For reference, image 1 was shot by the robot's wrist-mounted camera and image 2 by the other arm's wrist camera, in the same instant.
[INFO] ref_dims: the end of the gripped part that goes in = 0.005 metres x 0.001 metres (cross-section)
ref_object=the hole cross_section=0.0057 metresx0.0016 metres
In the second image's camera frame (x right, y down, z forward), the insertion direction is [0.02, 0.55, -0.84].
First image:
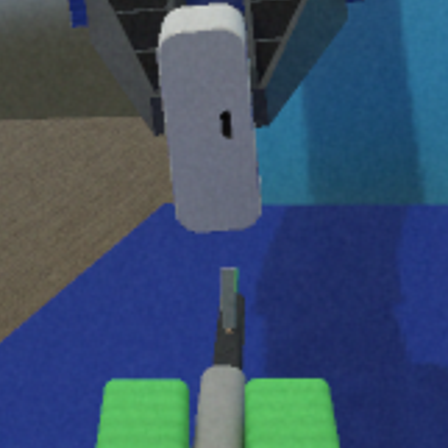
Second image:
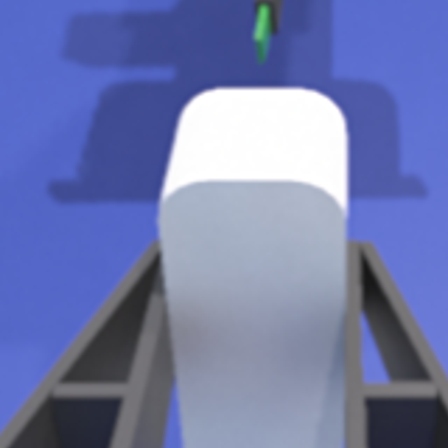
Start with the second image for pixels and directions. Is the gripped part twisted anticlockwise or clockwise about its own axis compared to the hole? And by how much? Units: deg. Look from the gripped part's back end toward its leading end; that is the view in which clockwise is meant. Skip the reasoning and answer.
Clockwise, 4.8°
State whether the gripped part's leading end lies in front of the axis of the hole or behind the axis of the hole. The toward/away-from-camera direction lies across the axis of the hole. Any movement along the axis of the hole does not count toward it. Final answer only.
Behind
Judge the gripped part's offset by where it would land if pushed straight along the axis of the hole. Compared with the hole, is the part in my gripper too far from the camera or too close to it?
It's too far from the camera.
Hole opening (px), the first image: x=226, y=125
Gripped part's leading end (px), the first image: x=235, y=283
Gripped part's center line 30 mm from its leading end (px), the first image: x=225, y=402
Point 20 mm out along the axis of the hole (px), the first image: x=226, y=169
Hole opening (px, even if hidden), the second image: x=238, y=241
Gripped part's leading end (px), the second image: x=260, y=51
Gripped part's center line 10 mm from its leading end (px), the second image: x=266, y=17
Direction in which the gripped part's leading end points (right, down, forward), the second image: [-0.02, 0.62, -0.79]
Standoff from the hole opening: 51.4 mm
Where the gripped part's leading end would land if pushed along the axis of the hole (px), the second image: x=232, y=263
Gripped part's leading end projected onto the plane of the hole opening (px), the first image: x=232, y=139
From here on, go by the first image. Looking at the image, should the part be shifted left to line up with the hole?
Yes
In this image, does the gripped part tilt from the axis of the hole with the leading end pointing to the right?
Yes
